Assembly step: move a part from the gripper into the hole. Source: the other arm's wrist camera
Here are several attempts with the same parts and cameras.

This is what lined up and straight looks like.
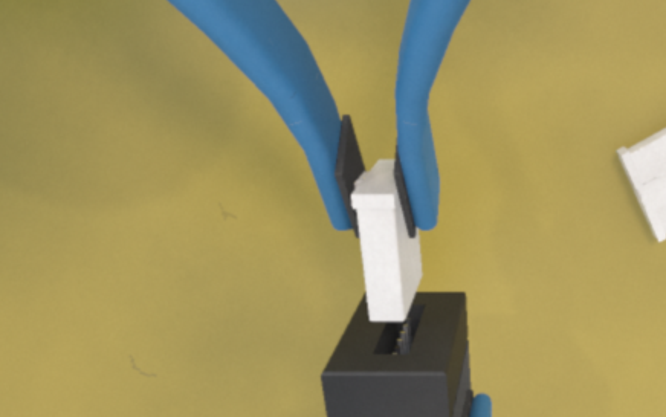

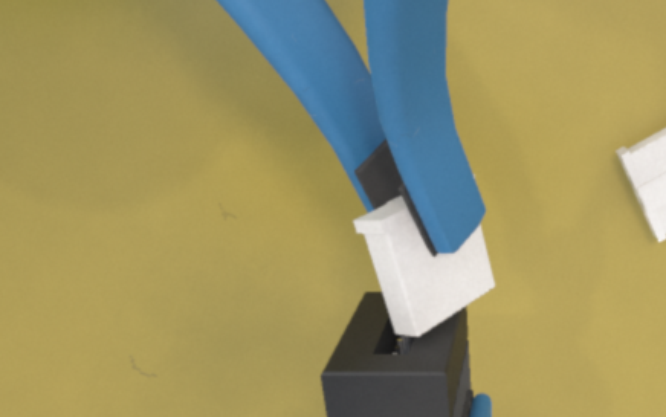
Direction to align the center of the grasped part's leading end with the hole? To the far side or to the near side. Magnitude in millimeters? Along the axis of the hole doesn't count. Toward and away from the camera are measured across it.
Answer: near side, 2.6 mm
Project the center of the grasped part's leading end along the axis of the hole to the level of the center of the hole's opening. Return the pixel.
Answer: (448, 318)

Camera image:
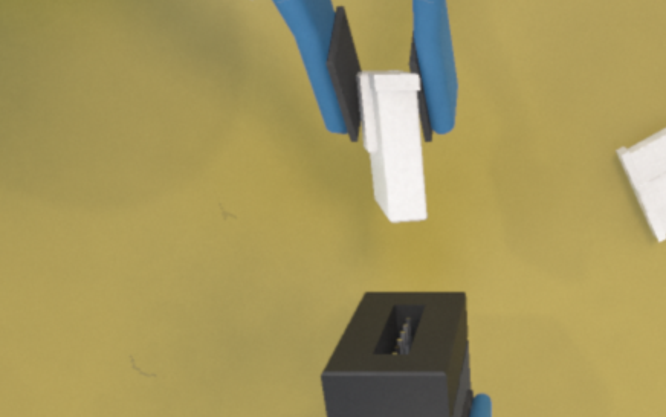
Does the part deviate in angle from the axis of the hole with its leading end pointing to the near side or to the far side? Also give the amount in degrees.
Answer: near side, 5 degrees
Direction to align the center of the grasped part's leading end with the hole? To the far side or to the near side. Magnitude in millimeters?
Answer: near side, 0.7 mm
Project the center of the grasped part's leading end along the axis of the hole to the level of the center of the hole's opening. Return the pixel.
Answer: (410, 325)

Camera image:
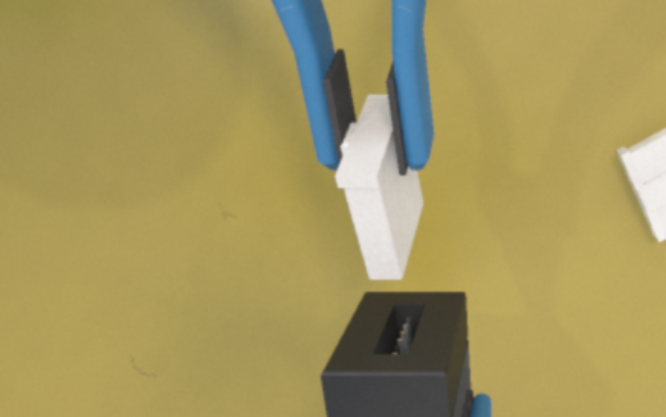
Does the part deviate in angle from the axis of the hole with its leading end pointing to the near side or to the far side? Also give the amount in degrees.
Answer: far side, 19 degrees
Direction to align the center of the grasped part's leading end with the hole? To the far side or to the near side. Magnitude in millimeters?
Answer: near side, 7.2 mm
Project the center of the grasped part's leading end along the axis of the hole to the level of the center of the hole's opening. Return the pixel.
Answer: (404, 311)

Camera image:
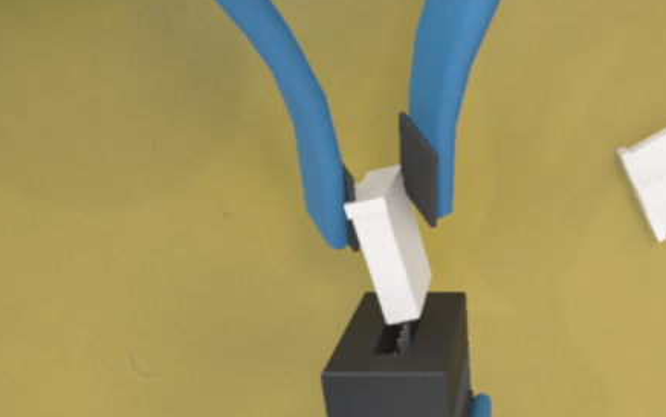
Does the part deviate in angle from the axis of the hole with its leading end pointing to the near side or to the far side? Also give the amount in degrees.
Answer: near side, 2 degrees
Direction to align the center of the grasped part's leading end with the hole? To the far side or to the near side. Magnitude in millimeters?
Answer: near side, 3.3 mm
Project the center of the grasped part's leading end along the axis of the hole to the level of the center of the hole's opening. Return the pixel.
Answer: (412, 319)

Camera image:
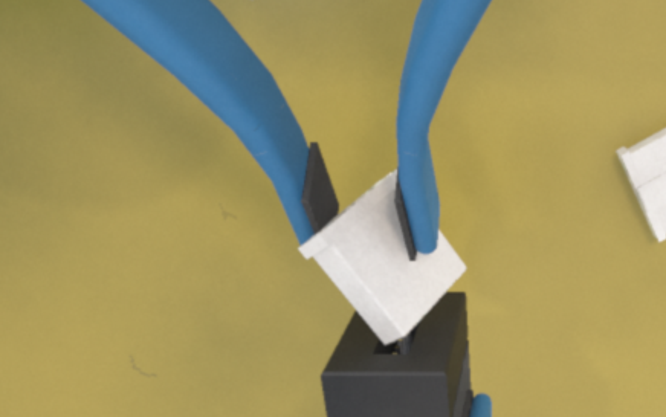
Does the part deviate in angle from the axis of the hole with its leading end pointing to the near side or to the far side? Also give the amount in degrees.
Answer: near side, 9 degrees
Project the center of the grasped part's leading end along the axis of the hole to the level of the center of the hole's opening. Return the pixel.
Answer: (429, 327)

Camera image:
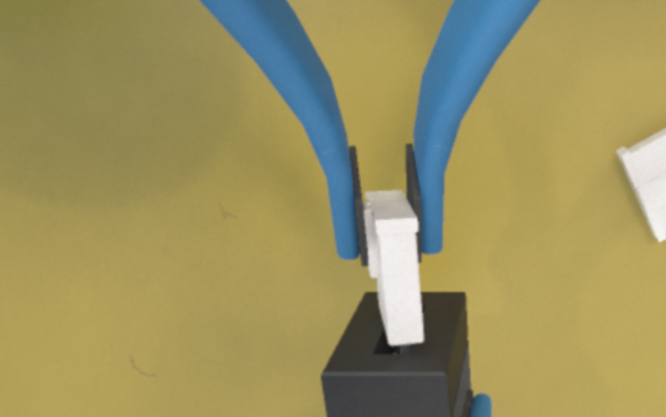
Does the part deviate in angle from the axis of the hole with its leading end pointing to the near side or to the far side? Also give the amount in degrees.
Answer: near side, 4 degrees
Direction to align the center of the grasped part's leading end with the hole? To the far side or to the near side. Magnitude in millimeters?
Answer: 0.0 mm
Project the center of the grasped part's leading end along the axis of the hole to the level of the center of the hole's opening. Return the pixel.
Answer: (400, 327)

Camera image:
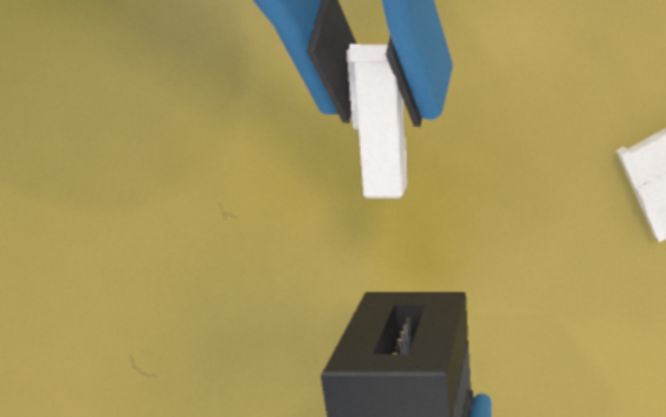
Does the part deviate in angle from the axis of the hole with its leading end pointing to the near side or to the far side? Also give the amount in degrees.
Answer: near side, 9 degrees
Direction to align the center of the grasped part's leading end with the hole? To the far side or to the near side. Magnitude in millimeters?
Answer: 0.0 mm
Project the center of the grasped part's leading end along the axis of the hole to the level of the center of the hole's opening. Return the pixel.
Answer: (401, 327)
